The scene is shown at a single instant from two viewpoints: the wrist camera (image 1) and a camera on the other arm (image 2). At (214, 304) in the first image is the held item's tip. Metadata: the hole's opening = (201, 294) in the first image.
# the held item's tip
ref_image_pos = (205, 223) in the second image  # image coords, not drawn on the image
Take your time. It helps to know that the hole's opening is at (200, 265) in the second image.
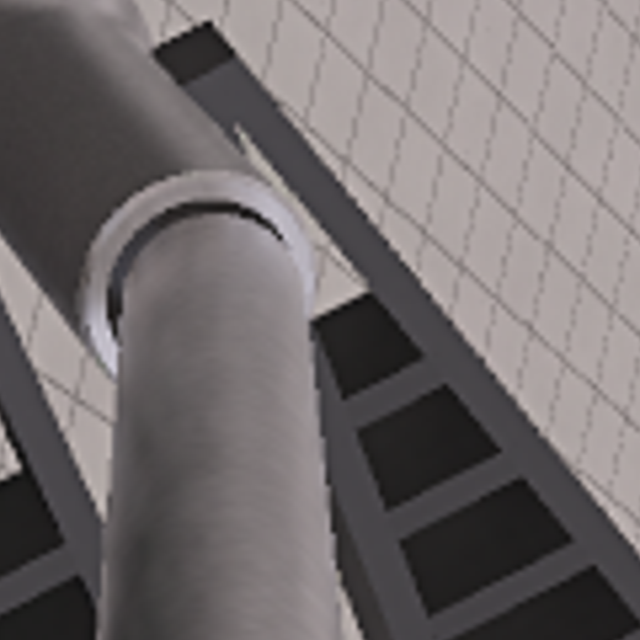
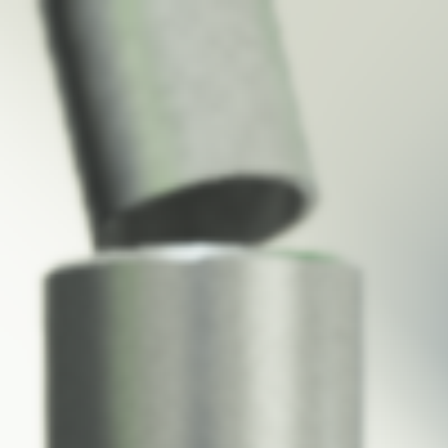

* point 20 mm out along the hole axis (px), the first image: (317, 431)
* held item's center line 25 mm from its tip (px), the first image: (216, 421)
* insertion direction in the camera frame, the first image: [-0.28, -0.46, 0.84]
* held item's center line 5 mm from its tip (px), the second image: (179, 111)
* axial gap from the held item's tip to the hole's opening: 1.7 mm
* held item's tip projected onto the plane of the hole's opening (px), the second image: (205, 265)
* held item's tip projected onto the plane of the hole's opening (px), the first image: (205, 293)

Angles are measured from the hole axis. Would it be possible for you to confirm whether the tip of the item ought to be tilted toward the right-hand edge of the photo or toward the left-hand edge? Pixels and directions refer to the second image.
It ought to be tilted toward the left-hand edge.

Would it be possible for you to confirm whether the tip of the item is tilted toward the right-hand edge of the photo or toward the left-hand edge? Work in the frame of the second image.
It is tilted toward the right-hand edge.

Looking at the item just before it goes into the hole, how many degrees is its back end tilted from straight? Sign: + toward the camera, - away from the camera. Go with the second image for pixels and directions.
-14°

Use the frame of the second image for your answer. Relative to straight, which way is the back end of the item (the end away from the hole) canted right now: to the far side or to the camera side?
Far side

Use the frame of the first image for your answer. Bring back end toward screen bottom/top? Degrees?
Toward screen bottom, 8°

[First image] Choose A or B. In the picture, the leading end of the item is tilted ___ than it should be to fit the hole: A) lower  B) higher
A
